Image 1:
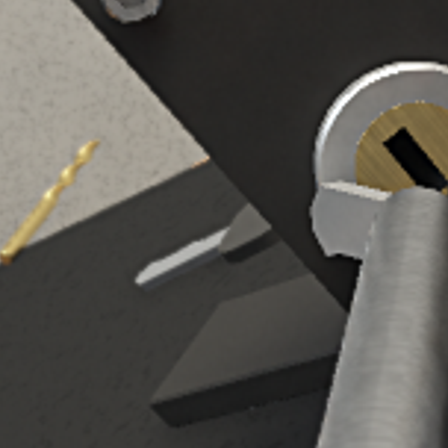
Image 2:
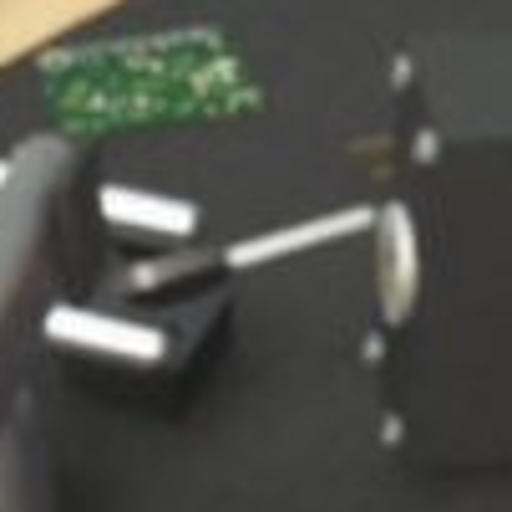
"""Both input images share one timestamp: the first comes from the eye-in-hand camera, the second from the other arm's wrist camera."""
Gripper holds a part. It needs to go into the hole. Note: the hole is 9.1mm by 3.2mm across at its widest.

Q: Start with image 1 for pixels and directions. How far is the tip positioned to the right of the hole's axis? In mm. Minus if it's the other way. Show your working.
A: Tip at [322, 217], hole at [416, 163]
Gap along the axis ≈ 0.7 mm
Pushed straight in, it lands at [321, 215]
Its miss has a component of 96.7 px left
Scale that way ≈ 8.56 px/mm
Offset = 96.7 / 8.56 = 11.3 mm
Answer: -11.3

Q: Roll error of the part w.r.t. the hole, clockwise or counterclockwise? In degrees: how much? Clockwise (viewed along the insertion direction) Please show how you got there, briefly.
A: Across its tip, its midline runs from [321, 206] to [323, 228]
Matched to the hole, that would run from [315, 209] to [329, 225]
So it's rolled about 35° clockwise
Answer: clockwise, 35°

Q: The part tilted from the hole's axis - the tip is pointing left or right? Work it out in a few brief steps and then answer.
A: Tip at [322, 217]
10 mm back along its center line: [362, 228]
If it were straight, that would be at [337, 242]
The difference has a component of 26.6 px right
At about 9.08 px/mm, that's 26.6 / 9.08 = 2.9 mm
Its back end leans asin(2.9 / 10) = 17° that way, so its tip points left
Answer: left

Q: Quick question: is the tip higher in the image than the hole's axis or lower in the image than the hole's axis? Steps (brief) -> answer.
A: Tip at [322, 217], hole at [416, 163]
Gap along the axis ≈ 0.7 mm
Pushed straight in, it lands at [321, 215]
Its miss has a component of 44.3 px toward the bottom of the picture
Scale that way ≈ 8.34 px/mm
Offset = 44.3 / 8.34 = 5.3 mm
Answer: lower

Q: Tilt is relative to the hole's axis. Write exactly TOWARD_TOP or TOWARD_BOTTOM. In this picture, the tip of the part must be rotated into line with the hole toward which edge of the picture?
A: TOWARD_TOP

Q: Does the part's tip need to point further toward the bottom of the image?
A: No
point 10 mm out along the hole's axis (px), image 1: [436, 185]
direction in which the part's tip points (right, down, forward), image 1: [-0.55, -0.13, 0.82]
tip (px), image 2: [377, 217]
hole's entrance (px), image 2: [389, 266]
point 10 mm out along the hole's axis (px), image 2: [338, 268]
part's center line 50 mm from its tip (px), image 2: [140, 292]
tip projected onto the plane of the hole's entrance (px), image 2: [380, 217]

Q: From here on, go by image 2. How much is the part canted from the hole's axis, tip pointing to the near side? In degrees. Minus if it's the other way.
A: -11
